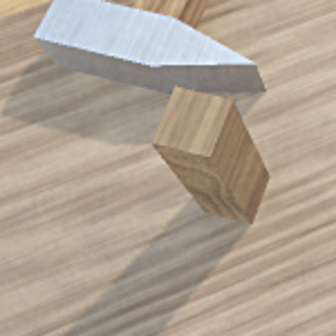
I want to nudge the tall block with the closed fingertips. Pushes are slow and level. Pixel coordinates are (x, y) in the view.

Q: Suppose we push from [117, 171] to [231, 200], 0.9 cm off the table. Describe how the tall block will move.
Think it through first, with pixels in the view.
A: In the view, it goes mostly right.
The center of mass is at [217, 161]. Projected to the push's height, it's at [232, 186].
The push's line passes below the center of mass.
Pushing right, below the center of mass, turns it counterclockwise.
Answer: It slides, and turns counterclockwise by about 65° (seen from above).
